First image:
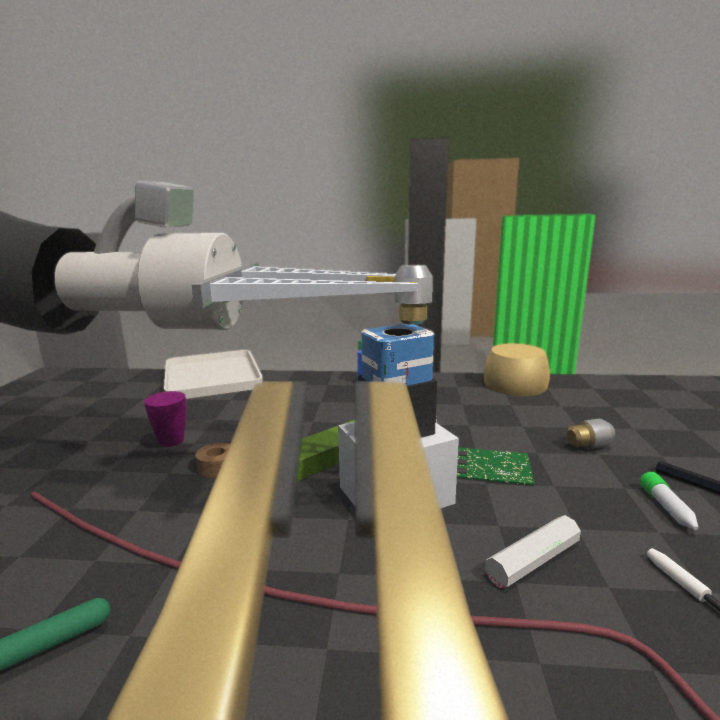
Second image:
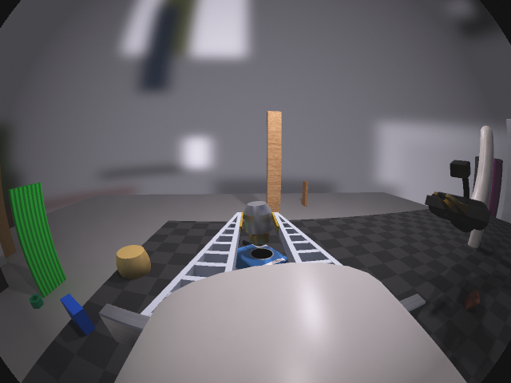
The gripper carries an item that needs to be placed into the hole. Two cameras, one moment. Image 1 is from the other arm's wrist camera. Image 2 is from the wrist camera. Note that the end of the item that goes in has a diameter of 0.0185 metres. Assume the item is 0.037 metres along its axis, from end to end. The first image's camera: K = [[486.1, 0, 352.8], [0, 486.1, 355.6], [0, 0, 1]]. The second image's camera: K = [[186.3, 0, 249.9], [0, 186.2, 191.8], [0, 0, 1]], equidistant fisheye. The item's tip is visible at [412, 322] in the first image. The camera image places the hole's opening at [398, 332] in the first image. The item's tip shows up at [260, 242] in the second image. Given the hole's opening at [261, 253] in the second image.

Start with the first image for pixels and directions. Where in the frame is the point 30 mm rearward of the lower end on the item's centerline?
[413, 276]

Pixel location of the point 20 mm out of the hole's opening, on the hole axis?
[398, 302]

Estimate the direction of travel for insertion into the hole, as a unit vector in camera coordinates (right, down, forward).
[0.02, 0.95, 0.31]

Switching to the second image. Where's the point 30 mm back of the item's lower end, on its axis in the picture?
[257, 211]

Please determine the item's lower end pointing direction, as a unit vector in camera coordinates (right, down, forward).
[0.09, 0.98, 0.19]

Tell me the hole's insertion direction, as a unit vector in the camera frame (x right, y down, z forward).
[0.00, 0.98, 0.18]

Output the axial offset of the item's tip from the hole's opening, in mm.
6.1 mm

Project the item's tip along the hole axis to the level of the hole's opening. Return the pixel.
[259, 248]

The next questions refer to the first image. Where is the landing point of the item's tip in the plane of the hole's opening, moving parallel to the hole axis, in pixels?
[412, 331]

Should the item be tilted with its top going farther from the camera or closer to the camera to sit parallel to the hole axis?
closer

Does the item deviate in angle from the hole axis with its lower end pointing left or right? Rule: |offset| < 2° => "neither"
neither

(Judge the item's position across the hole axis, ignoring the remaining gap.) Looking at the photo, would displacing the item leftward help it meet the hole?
Yes

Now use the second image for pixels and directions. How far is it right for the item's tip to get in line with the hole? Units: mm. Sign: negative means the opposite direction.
1.8

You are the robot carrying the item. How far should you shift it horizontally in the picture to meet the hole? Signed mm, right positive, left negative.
+1.8 mm

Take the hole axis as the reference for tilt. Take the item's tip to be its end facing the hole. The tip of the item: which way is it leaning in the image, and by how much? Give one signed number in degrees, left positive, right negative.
-5°

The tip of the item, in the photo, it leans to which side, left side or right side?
right
